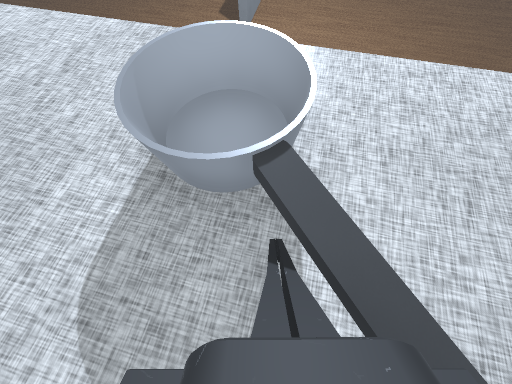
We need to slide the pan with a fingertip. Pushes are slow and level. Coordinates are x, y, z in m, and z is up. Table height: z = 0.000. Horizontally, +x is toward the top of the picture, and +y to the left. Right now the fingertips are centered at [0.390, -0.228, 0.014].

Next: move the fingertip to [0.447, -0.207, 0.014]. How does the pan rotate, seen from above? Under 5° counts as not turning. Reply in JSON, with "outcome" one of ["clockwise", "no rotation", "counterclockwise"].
{"outcome": "no rotation"}

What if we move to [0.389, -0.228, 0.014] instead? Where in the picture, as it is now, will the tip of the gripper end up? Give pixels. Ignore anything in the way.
[275, 242]

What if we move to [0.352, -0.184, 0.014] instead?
[194, 312]

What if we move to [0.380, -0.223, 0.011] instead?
[267, 259]
